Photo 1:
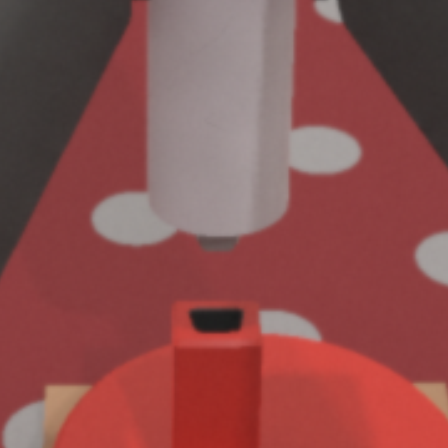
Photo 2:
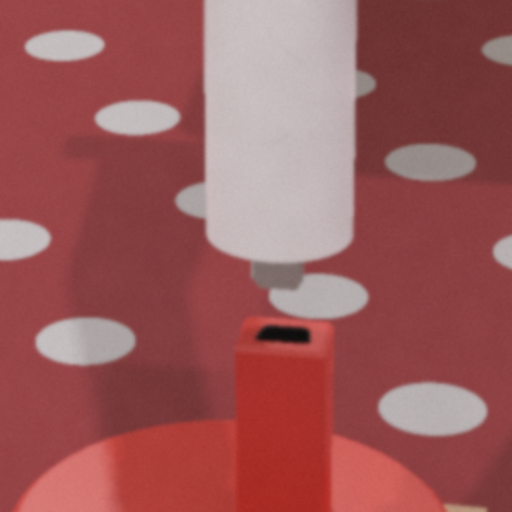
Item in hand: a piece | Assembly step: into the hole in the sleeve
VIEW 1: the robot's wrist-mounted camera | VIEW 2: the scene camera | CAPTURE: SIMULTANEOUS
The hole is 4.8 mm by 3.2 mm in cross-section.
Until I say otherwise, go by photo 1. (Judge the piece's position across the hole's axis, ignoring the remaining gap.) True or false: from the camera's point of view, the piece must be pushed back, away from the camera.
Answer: False
